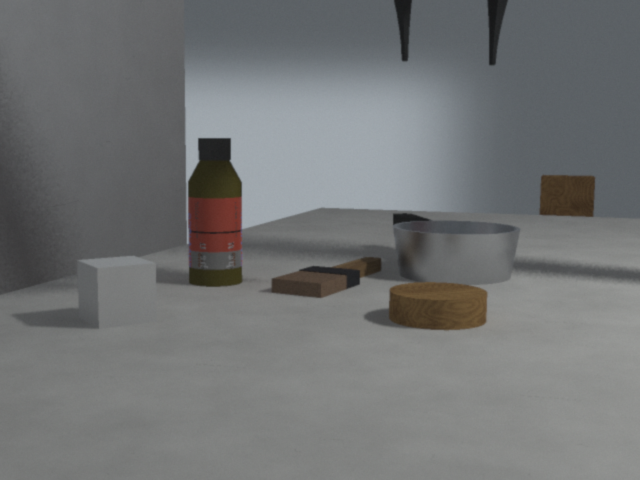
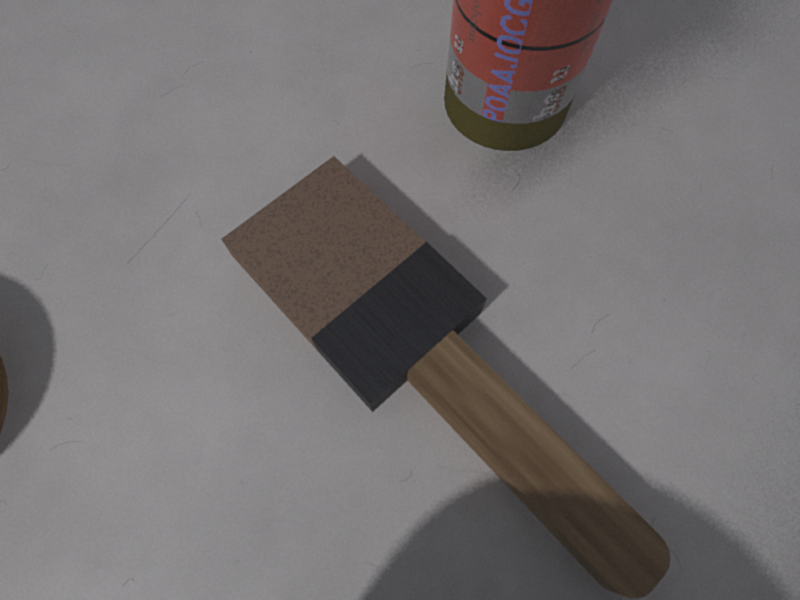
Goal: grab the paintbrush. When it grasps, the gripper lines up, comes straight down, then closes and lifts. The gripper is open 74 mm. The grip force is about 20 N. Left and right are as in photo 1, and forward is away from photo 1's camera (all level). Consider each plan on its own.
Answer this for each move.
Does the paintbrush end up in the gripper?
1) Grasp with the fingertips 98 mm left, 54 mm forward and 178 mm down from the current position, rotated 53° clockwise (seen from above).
Yes.
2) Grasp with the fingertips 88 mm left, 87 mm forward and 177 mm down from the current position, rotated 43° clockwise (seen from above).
Yes.
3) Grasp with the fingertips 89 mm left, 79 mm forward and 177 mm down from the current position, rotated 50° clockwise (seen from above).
Yes.
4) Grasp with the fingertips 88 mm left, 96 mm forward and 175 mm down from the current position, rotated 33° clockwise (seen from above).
Yes.
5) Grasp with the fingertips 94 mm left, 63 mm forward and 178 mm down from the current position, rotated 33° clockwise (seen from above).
Yes.
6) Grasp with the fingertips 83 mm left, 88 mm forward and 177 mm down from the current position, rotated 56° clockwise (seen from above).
Yes.
